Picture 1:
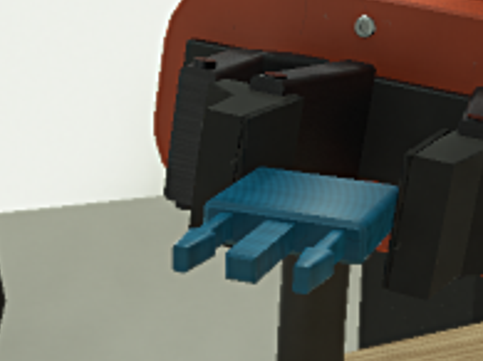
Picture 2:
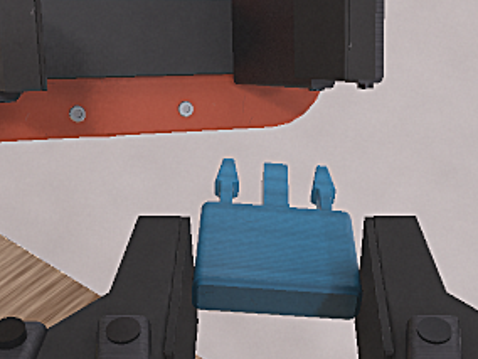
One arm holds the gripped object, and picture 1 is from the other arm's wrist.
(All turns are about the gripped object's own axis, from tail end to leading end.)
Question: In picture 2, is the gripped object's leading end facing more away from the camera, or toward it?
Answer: Away

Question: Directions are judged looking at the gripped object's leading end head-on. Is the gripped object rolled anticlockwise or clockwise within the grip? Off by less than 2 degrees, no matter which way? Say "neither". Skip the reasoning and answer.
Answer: Anticlockwise

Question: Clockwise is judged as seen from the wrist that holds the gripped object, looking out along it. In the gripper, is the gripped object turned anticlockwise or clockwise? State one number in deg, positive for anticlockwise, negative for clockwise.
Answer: -5

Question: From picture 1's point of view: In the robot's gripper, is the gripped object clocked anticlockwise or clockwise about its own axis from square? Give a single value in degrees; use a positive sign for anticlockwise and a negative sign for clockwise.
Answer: 5

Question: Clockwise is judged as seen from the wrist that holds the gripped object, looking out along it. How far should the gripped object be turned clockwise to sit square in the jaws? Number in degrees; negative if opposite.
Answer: -5
